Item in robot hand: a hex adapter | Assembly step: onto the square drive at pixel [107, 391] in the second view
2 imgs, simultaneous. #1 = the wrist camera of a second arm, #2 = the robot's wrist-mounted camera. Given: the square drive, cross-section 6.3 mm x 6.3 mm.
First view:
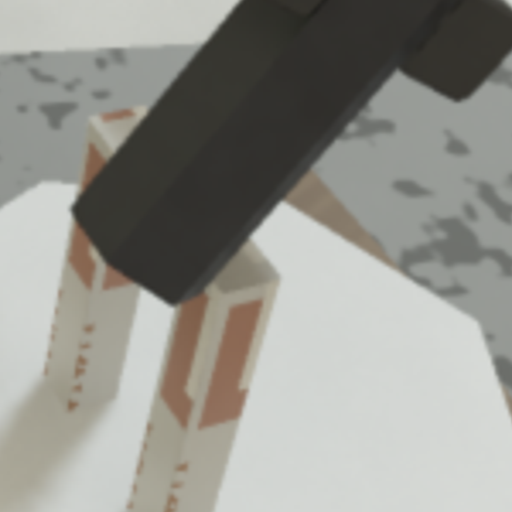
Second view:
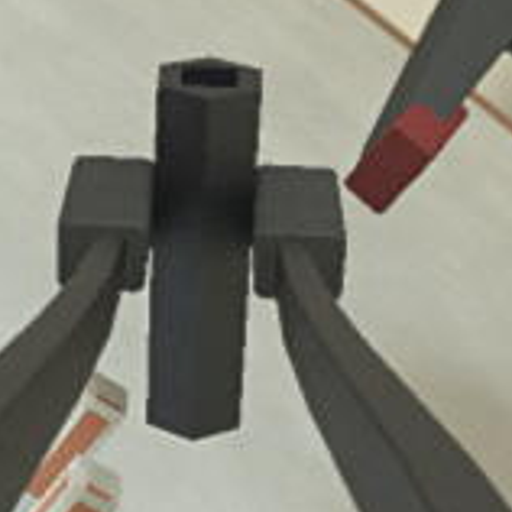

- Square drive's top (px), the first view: [234, 262]
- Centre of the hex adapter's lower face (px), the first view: [132, 254]
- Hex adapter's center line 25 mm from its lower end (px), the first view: [321, 31]
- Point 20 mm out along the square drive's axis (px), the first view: [281, 86]
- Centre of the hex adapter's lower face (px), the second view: [193, 412]
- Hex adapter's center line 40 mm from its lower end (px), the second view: [207, 132]
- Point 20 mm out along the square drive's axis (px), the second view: [196, 283]
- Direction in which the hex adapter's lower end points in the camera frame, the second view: [-0.08, 0.89, 0.45]
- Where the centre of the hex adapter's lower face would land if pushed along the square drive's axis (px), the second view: [176, 433]
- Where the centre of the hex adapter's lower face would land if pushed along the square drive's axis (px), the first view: [125, 287]
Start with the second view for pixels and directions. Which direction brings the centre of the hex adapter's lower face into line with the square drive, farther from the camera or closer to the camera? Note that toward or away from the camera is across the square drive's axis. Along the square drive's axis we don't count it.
Closer
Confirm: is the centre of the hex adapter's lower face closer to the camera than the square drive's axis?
No
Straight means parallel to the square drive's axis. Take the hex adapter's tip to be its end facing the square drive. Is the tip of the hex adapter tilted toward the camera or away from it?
away
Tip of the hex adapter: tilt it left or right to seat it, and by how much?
Left by 31°
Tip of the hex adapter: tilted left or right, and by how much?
Right by 31°
